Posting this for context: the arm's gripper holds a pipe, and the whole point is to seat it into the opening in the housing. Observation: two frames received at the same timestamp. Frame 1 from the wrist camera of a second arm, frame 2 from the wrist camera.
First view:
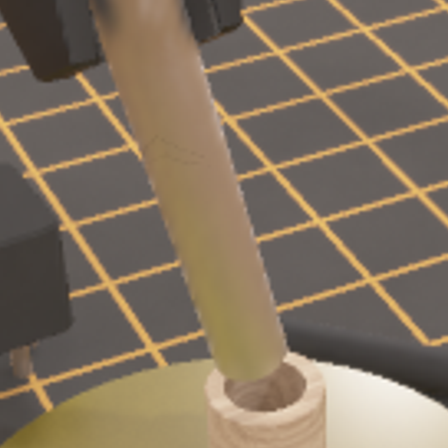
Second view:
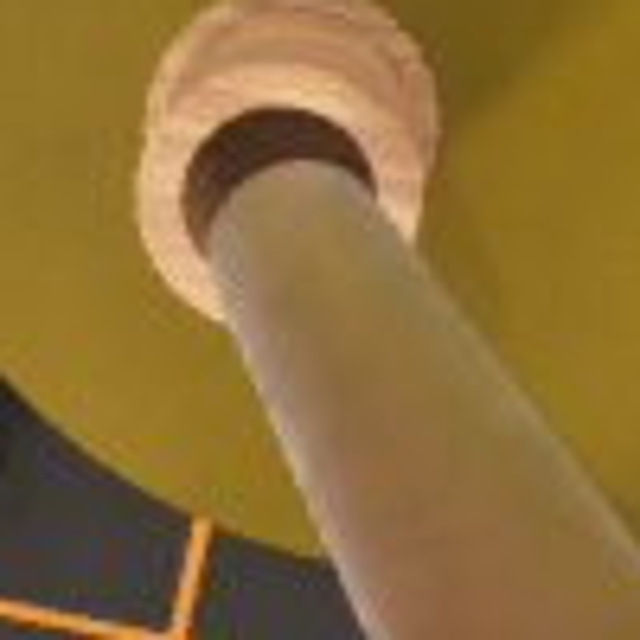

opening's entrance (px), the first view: (264, 385)
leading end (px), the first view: (250, 353)
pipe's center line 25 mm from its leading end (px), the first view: (221, 264)
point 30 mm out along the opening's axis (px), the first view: (258, 265)
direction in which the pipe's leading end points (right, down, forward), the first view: [0.22, 0.63, 0.75]
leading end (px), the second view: (298, 250)
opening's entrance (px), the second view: (278, 201)
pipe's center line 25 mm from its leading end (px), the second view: (364, 364)
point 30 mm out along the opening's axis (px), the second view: (258, 328)
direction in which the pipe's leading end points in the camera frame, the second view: [-0.37, -0.49, 0.79]
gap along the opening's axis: 0.0087 m
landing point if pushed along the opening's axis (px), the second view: (302, 217)
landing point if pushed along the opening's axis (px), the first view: (252, 386)
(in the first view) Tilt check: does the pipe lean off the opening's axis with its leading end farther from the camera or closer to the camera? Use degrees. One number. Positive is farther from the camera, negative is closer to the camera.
8
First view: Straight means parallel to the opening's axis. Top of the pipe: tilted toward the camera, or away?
Toward
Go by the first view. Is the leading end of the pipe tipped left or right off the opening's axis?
right
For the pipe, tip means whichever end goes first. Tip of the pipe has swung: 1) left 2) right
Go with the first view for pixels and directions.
2
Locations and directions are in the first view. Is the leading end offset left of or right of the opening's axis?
left
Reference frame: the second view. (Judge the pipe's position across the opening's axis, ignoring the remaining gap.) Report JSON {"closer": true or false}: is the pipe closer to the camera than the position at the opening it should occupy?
{"closer": false}
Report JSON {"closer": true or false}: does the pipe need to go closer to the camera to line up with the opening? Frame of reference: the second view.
{"closer": true}
